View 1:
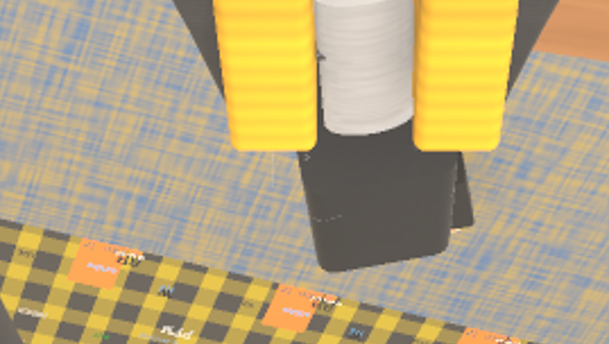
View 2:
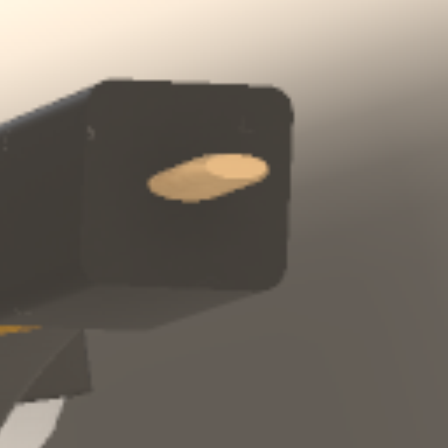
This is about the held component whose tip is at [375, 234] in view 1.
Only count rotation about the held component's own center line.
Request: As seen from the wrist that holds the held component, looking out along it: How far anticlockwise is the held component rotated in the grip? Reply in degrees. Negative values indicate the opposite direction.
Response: +10

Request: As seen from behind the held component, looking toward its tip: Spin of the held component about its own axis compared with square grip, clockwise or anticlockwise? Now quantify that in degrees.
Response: Anticlockwise, 10 degrees
